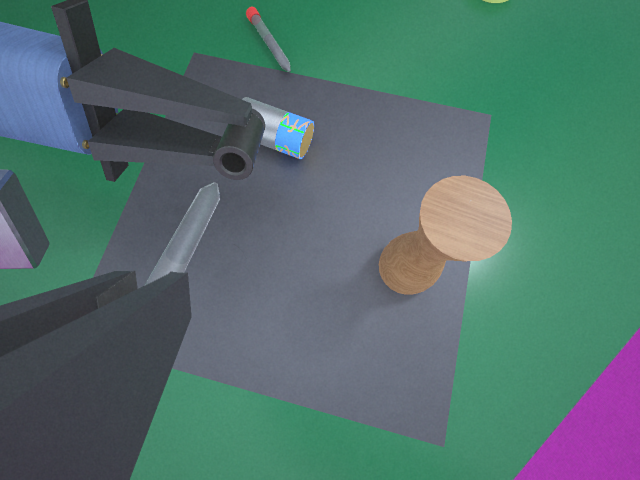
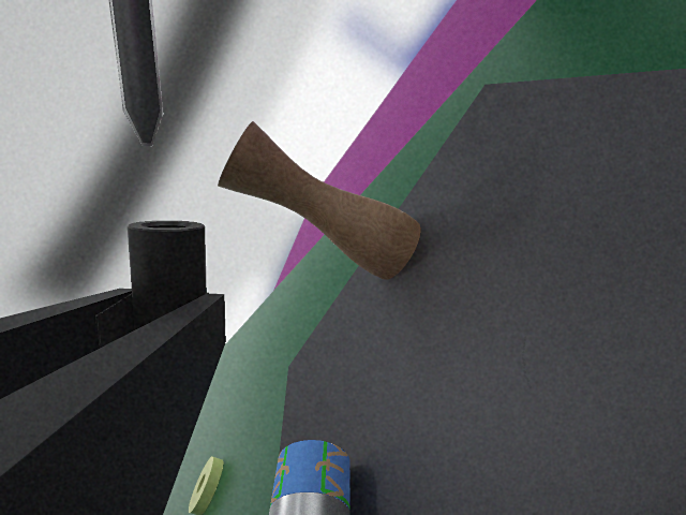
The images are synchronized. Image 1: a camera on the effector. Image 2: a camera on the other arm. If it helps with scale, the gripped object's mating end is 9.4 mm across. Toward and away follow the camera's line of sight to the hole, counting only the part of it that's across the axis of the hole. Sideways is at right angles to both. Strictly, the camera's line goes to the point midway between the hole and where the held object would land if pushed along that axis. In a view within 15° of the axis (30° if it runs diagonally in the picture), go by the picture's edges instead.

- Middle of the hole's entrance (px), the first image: [232, 164]
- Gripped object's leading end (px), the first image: [215, 184]
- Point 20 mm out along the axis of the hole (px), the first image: [223, 188]
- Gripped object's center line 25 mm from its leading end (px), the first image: [196, 219]
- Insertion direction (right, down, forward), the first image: [0.04, -0.72, 0.69]
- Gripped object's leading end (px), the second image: [147, 146]
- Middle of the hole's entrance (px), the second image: [167, 224]
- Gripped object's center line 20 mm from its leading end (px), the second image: [137, 63]
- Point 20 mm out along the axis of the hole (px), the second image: [164, 153]
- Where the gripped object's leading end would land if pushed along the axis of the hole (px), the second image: [151, 225]
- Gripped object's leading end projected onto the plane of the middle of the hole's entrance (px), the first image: [226, 158]
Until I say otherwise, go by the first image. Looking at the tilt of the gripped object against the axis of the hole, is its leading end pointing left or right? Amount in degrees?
3° right
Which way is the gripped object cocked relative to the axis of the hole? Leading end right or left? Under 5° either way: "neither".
neither
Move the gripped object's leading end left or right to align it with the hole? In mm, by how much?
4.1 mm right
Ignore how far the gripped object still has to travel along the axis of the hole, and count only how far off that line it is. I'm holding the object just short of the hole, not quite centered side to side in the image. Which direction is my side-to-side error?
Leftward.
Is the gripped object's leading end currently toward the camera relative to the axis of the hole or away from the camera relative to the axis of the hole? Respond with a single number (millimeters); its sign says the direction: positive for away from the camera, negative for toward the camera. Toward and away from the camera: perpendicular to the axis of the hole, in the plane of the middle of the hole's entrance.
-1.6
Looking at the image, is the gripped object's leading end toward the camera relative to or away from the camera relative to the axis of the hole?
Toward
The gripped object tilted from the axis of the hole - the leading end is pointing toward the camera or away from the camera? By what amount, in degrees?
1° away
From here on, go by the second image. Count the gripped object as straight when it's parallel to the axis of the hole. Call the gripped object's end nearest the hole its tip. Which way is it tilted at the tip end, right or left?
right
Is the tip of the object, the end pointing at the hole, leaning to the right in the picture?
Yes
